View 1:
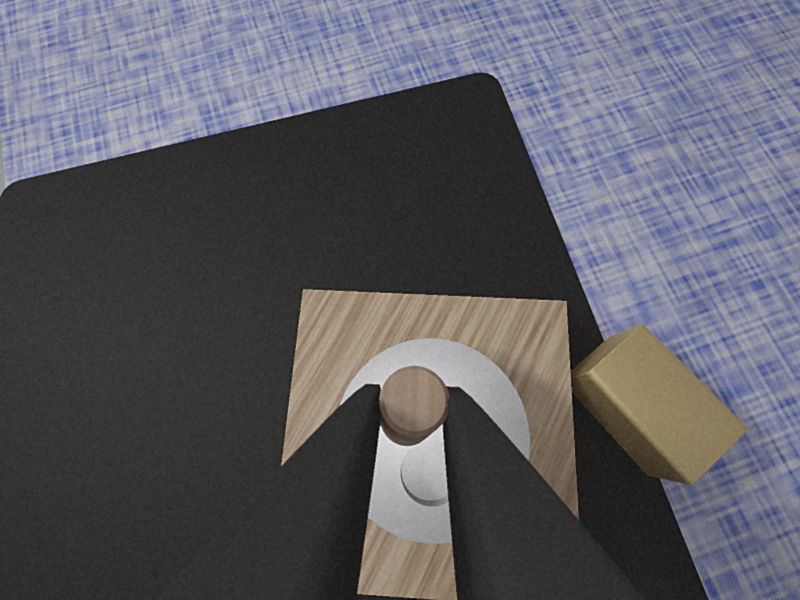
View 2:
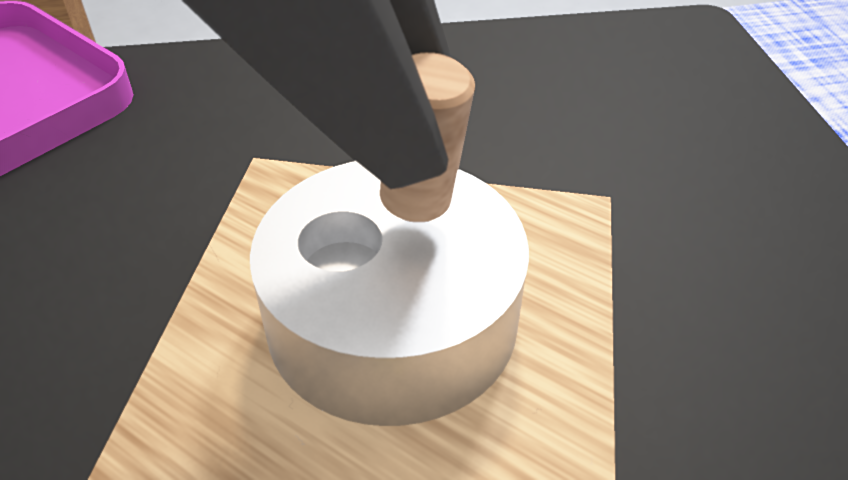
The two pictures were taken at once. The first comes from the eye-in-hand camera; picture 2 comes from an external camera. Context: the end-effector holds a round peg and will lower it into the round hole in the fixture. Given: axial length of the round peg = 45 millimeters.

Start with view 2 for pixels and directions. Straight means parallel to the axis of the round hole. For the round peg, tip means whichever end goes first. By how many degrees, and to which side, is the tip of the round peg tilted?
6° to the left
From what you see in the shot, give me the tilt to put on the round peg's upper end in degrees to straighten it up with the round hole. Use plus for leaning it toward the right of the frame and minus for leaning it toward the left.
-6°
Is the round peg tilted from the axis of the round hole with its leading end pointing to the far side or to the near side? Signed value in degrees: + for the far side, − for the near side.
5
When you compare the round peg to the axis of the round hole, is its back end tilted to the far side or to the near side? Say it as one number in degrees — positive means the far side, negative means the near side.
-5
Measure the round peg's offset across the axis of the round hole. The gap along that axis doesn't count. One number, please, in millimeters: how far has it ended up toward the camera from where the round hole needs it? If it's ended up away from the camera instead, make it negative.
-5.6 mm
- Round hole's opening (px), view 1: (431, 472)
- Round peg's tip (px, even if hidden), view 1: (406, 418)
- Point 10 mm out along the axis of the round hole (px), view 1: (432, 475)
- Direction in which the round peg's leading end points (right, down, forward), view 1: [-0.04, 0.38, 0.92]
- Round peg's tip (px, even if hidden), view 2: (415, 198)
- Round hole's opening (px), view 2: (340, 239)
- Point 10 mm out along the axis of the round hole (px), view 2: (337, 215)
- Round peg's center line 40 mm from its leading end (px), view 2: (430, 91)
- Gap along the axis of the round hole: 9.9 mm
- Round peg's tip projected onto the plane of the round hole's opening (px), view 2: (415, 222)
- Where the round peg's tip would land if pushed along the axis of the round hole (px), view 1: (406, 418)
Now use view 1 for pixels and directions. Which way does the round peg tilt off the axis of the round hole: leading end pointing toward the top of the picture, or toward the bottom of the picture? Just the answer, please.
Down
